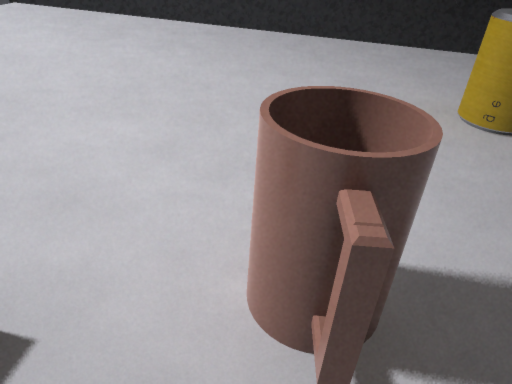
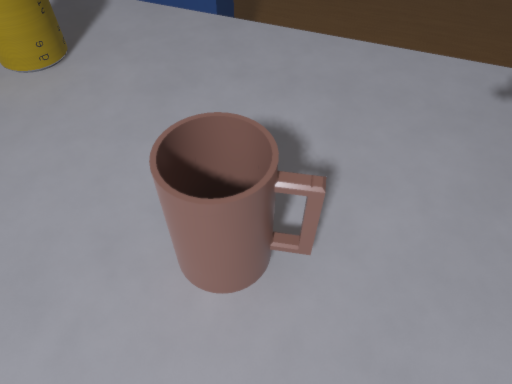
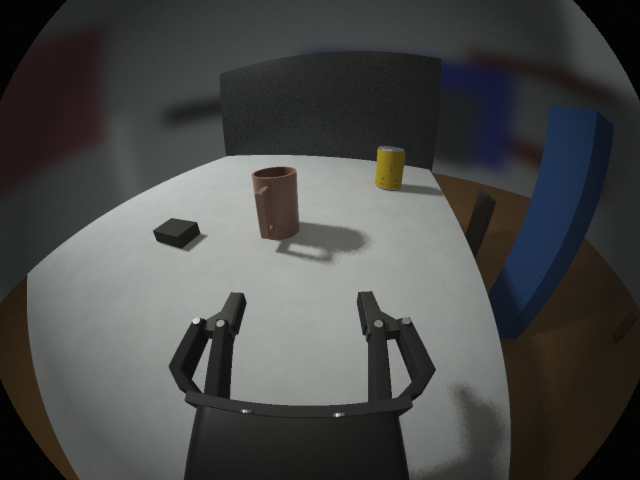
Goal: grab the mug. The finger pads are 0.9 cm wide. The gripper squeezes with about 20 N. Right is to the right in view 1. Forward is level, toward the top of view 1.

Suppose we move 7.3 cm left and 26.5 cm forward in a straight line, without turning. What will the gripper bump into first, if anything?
The mug
